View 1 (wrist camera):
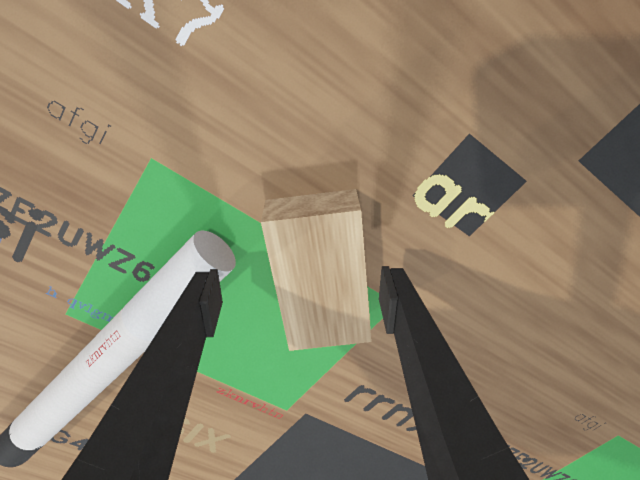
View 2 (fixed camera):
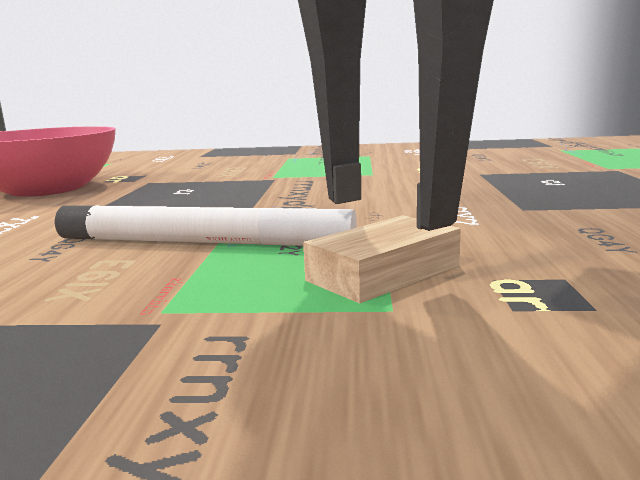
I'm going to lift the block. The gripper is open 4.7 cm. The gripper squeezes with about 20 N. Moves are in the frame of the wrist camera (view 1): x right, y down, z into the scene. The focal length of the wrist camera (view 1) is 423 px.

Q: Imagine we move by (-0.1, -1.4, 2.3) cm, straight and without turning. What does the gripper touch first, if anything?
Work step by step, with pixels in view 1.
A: Path of the gripper's tip: (300, 283) to (301, 237)
Height above the table: 2.1 cm to -0.6 cm
After 0.6 cm, a finger hits the marker at (210, 263).
Answer: The marker

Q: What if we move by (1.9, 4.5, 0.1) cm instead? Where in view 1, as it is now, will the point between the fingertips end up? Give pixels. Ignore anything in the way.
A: (364, 435)

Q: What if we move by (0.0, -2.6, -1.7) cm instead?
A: (297, 189)

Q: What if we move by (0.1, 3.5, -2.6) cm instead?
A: (299, 447)

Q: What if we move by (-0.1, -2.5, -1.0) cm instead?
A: (295, 194)

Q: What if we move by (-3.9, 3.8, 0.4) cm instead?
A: (174, 405)

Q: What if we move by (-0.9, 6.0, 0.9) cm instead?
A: (272, 471)

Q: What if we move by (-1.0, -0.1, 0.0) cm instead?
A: (265, 279)
